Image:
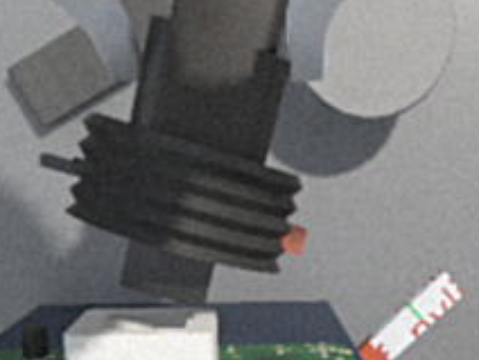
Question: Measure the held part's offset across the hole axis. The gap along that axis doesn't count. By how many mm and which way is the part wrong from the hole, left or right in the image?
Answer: 4.0 mm right

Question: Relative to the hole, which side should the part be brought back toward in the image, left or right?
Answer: Left

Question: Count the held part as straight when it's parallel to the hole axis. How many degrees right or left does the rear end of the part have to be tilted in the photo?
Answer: 16° left.
